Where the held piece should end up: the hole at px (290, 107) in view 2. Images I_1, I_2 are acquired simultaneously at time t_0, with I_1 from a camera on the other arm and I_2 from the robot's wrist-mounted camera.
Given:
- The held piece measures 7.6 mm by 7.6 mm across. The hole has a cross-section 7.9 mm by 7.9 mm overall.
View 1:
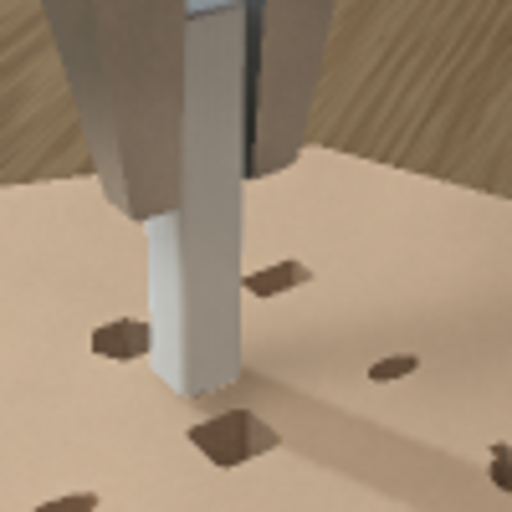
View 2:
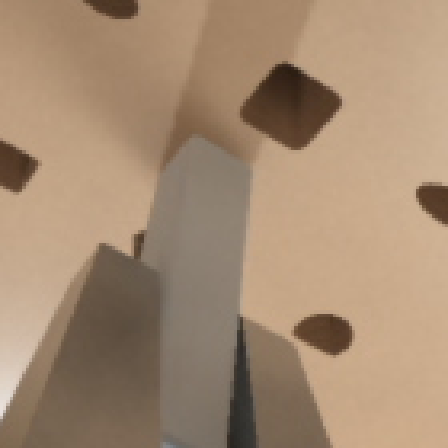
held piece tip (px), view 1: (195, 375)
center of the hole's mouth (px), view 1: (233, 437)
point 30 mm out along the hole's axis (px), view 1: (223, 165)
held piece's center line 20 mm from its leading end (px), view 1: (194, 202)
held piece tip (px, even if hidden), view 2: (204, 174)
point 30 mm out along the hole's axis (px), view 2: (296, 315)
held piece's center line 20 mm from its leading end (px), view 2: (184, 301)
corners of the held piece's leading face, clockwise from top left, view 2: (195, 135), (250, 169), (213, 212), (159, 180)
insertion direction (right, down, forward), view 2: [0.00, -0.63, 0.78]
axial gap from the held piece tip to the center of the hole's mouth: 0 mm
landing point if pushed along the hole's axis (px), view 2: (205, 172)
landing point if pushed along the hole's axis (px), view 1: (196, 377)

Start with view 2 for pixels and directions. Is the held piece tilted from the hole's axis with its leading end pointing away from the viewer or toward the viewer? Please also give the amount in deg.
1° away

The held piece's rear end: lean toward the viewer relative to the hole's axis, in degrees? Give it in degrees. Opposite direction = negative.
1

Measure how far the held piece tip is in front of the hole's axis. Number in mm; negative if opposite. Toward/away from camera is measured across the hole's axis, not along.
-8

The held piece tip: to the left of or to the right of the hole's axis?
left

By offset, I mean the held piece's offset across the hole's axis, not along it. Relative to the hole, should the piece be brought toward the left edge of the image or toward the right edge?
It should be brought toward the right edge.

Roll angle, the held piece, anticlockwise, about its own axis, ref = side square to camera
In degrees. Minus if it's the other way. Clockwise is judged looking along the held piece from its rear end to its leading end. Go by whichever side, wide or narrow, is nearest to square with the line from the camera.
-26
